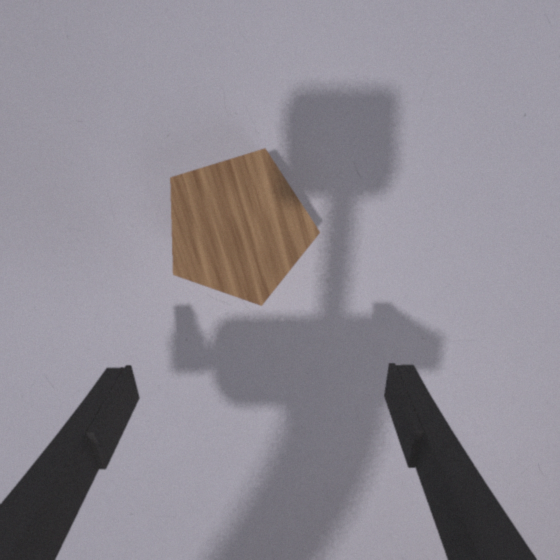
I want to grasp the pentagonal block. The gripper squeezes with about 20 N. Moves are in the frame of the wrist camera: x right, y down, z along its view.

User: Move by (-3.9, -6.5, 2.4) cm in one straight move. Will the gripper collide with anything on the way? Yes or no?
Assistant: Yes

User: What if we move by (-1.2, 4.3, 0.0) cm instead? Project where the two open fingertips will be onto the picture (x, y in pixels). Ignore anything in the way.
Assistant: (105, 490) and (355, 489)

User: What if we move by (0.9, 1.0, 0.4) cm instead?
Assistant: (162, 402) and (405, 401)

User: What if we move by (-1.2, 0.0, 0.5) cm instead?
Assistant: (112, 377) and (352, 375)

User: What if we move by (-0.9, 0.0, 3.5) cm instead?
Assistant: (145, 362) and (346, 360)

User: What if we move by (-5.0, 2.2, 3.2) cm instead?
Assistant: (56, 408) and (259, 406)

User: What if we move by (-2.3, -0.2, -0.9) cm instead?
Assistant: (63, 382) and (329, 380)

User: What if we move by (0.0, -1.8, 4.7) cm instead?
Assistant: (171, 321) and (359, 319)

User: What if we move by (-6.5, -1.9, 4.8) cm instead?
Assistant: (46, 320) and (232, 318)
